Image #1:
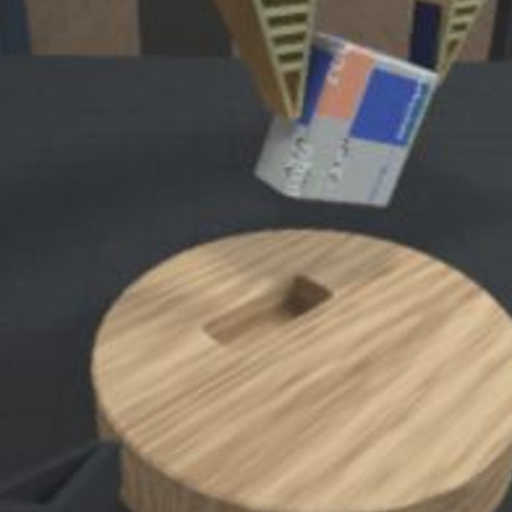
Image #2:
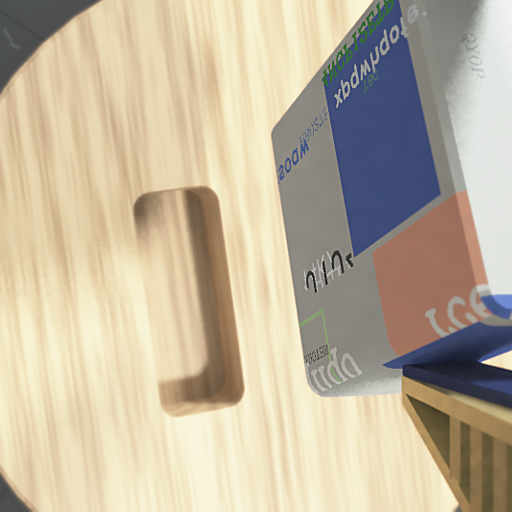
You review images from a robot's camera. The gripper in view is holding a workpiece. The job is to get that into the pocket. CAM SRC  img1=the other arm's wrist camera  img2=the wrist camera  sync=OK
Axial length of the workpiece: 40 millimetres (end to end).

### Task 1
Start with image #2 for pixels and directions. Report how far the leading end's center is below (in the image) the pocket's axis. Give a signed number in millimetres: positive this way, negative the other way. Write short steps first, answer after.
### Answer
Leading end at [334, 253], pocket at [190, 301]
Gap along the axis ≈ 41.6 mm
Pushed straight in, it lands at [240, 252]
Its miss has a component of 54.6 px up in the image
Scale that way ≈ 5.3 px/mm
Offset = 54.6 / 5.3 = 10.3 mm
Final answer: -10.3
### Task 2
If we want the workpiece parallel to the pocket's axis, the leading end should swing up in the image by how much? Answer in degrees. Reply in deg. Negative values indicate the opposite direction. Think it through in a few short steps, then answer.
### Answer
Leading end at [334, 253]
30 mm back along its center line: [454, 160]
If it were straight, that would be at [454, 255]
The difference has a component of 96.3 px up in the image
At about 9.18 px/mm, that's 96.3 / 9.18 = 10.5 mm
Its rear end leans asin(10.5 / 30) = 20° that way, so its leading end points down in the image
Final answer: 20
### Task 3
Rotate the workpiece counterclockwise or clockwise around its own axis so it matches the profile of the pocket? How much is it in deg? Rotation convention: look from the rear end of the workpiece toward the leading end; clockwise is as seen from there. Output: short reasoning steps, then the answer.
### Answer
Across its leading end, its midline runs from [314, 130] to [357, 391]
Matched to the pocket, that would run from [297, 130] to [375, 389]
So it's rolled about 8° clockwise
Final answer: 8° counterclockwise
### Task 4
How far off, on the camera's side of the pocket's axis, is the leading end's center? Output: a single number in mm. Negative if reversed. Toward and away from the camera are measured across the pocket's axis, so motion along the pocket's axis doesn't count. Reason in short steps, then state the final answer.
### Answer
Image #2: leading end at [334, 253], pocket at [190, 301]
Image #1: leading end at [323, 191], pocket at [270, 310]
Let g be the gap along the axis, d the offset away from image #2's camera, and s the offset downward in image #2
s ≈ -10.3 mm
In image #2 it looks 18.4 mm out along the axis: 0.27 g + 0.96 d + 0.12 s = 18.4
In image #1 it looks 32.2 mm out along the axis: 0.81 g - 0.51 d - 0.29 s = 32.2
Solving: g = 41.6 mm, d = 8.8 mm
Final answer: -8.8
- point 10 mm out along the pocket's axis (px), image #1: [271, 282]
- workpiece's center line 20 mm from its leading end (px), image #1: [349, 123]
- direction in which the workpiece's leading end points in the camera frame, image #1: [-0.35, 0.90, 0.25]
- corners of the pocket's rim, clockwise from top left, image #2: [130, 194], [216, 183], [247, 404], [162, 420]
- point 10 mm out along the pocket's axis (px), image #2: [204, 304]
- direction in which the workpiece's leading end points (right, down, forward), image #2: [-0.27, 0.35, 0.90]
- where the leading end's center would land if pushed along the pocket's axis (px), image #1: [315, 316]
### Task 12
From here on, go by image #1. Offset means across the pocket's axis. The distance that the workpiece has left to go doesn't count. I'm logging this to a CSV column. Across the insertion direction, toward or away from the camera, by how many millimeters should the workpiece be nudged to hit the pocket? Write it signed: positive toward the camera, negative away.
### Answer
-2.0
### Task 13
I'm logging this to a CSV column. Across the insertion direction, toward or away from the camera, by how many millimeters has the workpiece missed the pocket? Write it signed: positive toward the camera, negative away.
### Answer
2.0
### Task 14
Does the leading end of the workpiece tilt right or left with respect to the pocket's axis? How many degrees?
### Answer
17° left
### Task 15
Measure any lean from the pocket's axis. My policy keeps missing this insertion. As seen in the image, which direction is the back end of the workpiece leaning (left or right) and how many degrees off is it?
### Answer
Right, 17 degrees
